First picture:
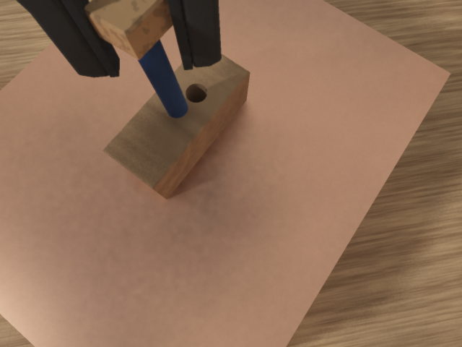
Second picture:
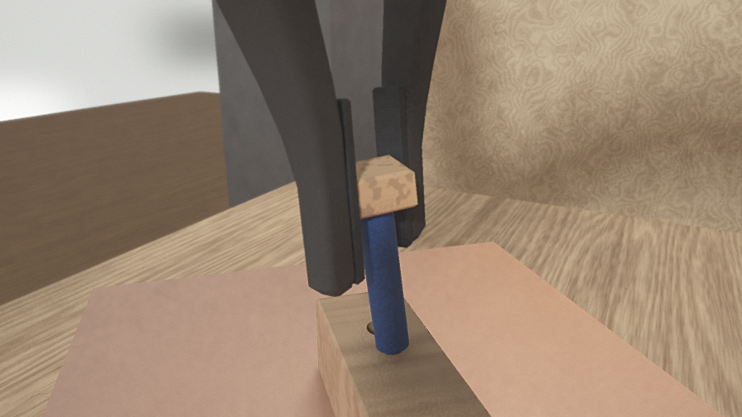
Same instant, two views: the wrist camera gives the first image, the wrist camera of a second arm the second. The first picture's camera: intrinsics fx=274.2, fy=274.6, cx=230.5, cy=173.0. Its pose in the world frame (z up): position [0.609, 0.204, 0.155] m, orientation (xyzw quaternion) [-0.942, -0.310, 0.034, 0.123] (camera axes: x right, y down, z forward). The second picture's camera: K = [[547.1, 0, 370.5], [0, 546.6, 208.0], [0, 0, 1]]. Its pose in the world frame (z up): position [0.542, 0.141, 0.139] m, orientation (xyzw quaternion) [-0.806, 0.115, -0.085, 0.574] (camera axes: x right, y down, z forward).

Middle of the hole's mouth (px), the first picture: (196, 93)
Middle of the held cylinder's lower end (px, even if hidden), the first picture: (178, 110)
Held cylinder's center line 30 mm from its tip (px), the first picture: (138, 29)
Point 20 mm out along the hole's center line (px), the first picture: (187, 48)
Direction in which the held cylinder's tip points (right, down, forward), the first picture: [0.09, 0.33, 0.94]
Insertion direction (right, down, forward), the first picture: [-0.01, 0.25, 0.97]
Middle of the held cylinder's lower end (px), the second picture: (393, 347)
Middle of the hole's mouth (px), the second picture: (382, 327)
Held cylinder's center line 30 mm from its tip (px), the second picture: (373, 203)
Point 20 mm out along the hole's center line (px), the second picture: (384, 238)
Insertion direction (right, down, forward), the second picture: [0.00, 0.95, 0.33]
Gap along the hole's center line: 0.4 mm
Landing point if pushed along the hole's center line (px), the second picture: (393, 349)
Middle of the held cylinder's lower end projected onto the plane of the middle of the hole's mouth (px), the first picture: (178, 111)

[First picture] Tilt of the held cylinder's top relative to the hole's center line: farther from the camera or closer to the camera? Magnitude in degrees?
Farther, 6°

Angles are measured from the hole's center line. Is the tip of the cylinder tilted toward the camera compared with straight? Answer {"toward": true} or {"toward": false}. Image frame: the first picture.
{"toward": true}

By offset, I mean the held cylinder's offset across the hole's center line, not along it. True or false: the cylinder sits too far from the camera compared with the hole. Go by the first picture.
False

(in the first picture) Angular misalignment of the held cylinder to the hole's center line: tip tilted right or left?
Right
